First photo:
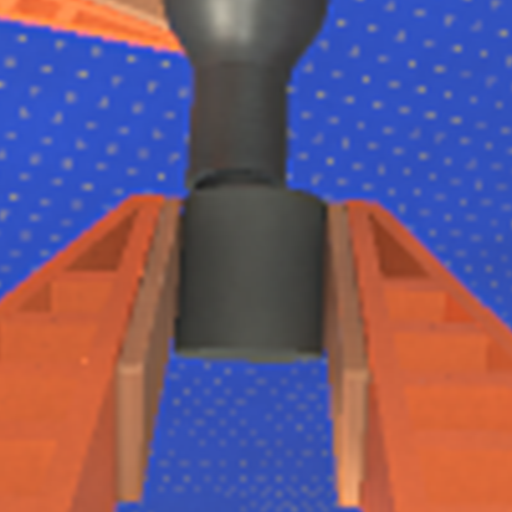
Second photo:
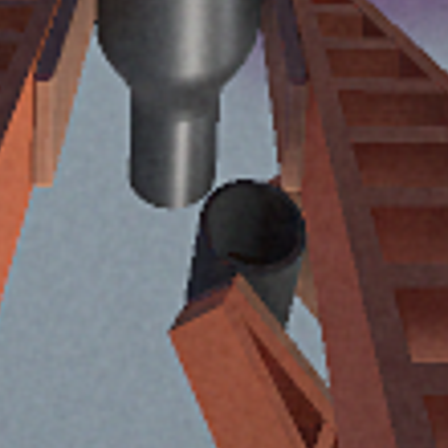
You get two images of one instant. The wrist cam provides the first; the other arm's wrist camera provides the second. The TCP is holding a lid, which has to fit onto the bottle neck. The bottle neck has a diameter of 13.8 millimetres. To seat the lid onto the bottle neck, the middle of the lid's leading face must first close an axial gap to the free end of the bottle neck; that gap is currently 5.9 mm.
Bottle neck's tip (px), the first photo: (235, 189)
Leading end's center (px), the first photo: (255, 200)
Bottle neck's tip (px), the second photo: (172, 174)
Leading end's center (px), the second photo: (254, 223)
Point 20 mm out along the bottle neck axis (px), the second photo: (169, 275)
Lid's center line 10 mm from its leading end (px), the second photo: (244, 270)
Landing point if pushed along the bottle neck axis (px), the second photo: (256, 192)
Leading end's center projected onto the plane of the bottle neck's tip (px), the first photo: (257, 153)

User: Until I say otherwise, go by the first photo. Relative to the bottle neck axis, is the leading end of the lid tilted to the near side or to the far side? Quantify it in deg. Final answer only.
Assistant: 6° to the near side

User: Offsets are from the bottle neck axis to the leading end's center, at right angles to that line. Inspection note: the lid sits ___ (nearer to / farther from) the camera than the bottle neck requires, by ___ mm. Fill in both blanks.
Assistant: Nearer to, 13.3 mm

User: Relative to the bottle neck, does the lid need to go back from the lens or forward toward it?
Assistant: Back from the lens, 13.3 mm.

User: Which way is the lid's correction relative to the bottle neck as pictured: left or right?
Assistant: Left
